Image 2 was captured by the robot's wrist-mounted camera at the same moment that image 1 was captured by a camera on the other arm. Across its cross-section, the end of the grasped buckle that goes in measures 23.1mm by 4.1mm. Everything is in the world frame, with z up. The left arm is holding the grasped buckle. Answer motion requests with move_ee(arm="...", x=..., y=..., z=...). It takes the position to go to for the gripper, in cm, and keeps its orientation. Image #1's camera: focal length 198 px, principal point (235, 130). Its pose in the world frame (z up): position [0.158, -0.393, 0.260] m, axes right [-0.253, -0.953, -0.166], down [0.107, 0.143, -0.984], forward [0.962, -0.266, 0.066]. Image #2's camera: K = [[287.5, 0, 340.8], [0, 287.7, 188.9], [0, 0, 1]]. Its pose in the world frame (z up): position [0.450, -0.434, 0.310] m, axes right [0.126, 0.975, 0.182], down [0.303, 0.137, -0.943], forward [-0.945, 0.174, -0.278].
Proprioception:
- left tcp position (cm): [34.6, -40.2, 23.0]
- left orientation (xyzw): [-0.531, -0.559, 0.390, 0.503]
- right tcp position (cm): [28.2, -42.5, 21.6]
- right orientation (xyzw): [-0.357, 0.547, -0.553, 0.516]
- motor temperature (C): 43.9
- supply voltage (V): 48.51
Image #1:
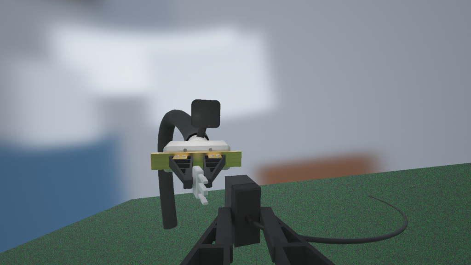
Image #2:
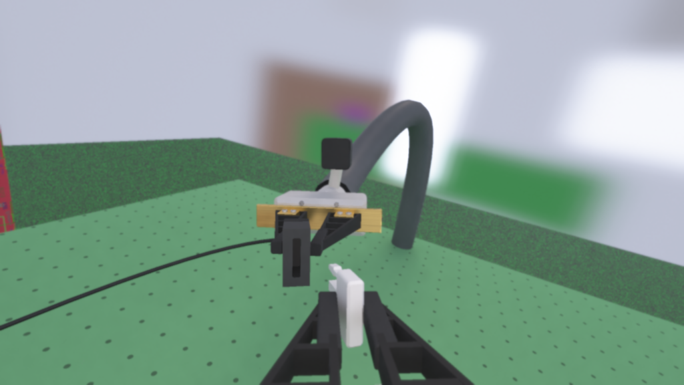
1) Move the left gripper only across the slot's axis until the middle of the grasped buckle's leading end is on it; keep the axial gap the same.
move_ee(arm="left", x=34.6, y=-42.0, z=23.2)
